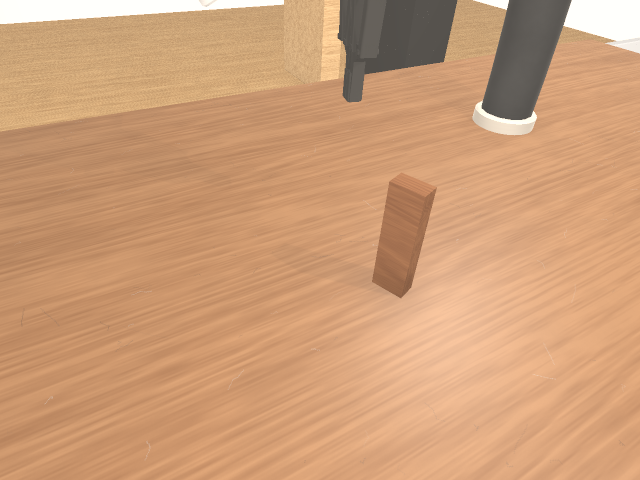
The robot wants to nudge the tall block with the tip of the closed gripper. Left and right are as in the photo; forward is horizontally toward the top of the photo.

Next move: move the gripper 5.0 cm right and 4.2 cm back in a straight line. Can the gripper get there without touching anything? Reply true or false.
true
